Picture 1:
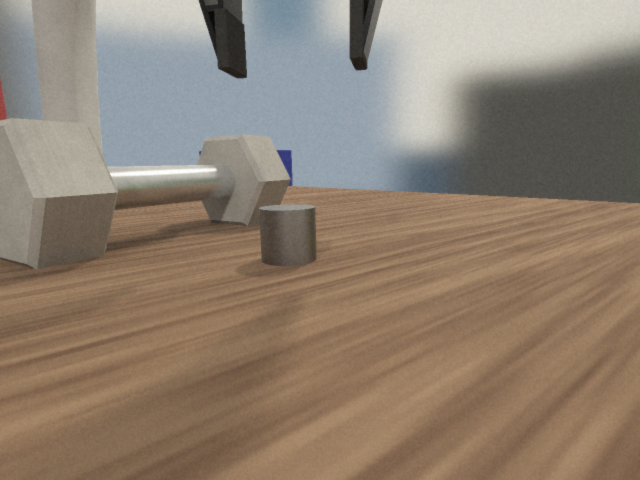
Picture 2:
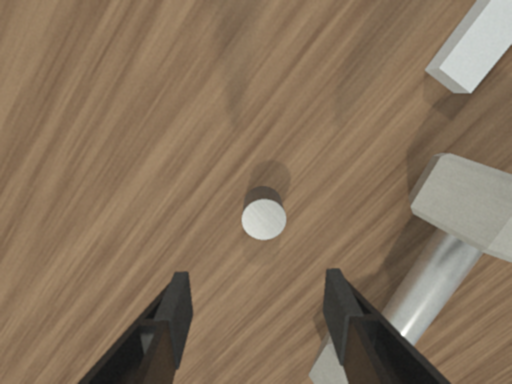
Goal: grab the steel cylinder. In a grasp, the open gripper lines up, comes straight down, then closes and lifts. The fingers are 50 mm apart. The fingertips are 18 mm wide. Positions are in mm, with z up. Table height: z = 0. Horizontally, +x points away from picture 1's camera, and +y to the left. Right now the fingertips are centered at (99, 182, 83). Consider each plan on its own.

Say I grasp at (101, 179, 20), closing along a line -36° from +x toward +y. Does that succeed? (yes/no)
yes

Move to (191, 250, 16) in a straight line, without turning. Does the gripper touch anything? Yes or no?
Yes

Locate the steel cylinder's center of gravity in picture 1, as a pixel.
(288, 233)

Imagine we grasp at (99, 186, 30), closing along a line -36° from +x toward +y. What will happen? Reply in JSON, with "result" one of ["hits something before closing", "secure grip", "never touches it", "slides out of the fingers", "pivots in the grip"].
{"result": "never touches it"}

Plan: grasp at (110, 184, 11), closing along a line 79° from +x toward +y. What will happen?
It's held firmly, and lifts cleanly.

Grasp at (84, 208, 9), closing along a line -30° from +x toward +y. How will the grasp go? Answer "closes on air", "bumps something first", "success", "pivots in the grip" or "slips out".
bumps something first

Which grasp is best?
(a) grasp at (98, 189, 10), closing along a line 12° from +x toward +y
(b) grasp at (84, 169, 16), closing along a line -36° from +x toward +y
(a)

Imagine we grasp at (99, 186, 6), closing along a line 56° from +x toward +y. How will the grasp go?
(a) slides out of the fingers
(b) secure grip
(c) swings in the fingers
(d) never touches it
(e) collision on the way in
b

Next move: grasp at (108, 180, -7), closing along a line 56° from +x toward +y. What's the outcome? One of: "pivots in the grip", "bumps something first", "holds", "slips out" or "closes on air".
bumps something first

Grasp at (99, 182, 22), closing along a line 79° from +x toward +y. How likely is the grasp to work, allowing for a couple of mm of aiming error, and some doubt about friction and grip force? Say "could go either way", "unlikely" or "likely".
could go either way
